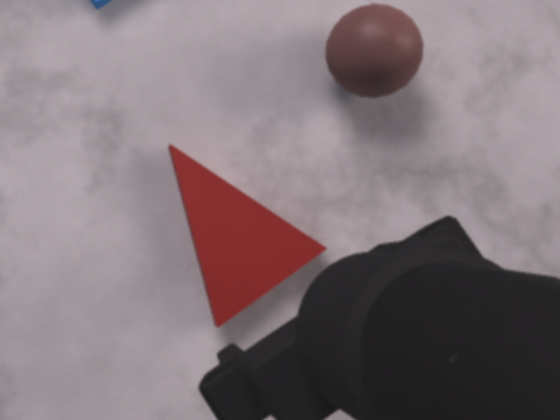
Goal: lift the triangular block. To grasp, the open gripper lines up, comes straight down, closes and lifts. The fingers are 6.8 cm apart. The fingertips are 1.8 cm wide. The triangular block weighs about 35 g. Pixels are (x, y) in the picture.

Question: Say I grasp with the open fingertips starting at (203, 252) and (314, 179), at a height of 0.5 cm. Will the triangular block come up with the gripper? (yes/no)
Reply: no
